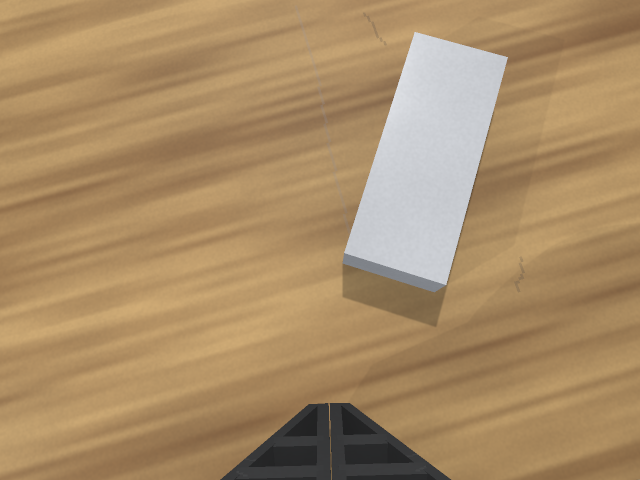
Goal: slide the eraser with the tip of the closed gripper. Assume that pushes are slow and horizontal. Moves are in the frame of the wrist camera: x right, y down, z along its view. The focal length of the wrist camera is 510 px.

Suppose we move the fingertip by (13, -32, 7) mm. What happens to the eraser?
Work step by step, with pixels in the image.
The push goes from (329, 418) to (389, 255).
In the image, it goes mostly up.
The center of mass is at (424, 161).
The push's line passes through the center of mass.
Pushing up, through the center of mass, slides it with almost no turn.
Answer: It slides along with almost no turn.
